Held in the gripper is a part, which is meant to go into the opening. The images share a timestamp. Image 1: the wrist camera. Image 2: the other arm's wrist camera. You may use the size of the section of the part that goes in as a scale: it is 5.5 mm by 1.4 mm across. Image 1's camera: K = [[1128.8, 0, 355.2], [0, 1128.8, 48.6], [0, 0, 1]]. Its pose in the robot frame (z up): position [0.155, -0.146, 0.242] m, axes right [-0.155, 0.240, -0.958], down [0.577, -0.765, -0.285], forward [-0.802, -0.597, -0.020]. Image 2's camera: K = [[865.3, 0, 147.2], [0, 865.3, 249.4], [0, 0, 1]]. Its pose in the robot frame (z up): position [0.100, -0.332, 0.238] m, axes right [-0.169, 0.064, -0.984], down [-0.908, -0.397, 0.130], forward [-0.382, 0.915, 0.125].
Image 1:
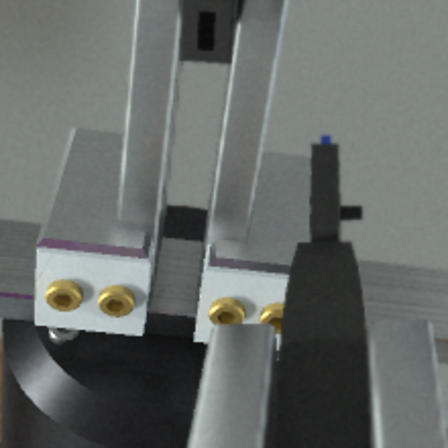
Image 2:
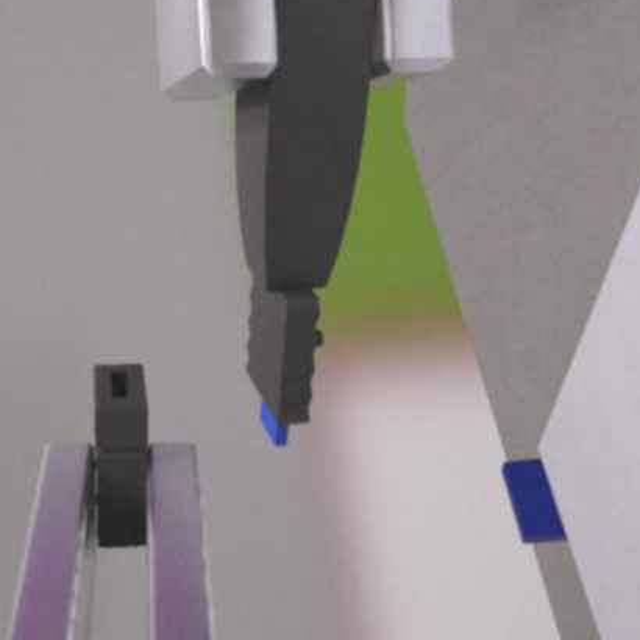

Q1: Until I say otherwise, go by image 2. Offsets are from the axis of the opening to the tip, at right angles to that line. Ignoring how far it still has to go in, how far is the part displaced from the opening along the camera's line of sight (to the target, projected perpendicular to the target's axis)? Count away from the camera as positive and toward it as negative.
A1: -13.8 mm
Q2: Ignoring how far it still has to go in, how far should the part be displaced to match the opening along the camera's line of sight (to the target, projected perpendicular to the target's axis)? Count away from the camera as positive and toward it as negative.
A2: +13.8 mm
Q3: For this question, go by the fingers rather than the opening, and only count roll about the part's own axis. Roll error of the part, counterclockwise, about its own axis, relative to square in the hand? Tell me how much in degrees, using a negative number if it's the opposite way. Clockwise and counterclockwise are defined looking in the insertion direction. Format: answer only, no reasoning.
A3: 0
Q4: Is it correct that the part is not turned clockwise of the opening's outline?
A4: Yes
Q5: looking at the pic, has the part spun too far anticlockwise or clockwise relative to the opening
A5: anticlockwise
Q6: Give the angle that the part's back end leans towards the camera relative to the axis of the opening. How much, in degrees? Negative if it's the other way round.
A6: 0
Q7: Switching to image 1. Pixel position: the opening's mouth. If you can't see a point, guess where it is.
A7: (206, 31)
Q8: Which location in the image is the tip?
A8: (326, 149)
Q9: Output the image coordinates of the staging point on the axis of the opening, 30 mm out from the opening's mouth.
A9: (181, 202)
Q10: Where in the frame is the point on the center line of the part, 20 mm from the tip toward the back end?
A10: (325, 262)
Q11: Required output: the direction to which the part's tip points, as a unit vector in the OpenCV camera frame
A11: [-0.01, -0.62, 0.79]
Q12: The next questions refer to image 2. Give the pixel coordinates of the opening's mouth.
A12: (119, 384)
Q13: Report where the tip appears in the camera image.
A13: (273, 432)
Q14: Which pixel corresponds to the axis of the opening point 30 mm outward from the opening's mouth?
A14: (117, 165)
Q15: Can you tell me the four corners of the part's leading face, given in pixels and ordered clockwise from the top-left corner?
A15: (259, 419), (271, 418), (287, 446), (275, 447)
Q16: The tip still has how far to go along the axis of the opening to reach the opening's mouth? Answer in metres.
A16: 0.0031 m
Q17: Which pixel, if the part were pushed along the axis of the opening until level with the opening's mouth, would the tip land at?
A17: (271, 454)
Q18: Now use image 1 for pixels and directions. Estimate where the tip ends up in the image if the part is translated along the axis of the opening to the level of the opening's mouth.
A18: (326, 133)
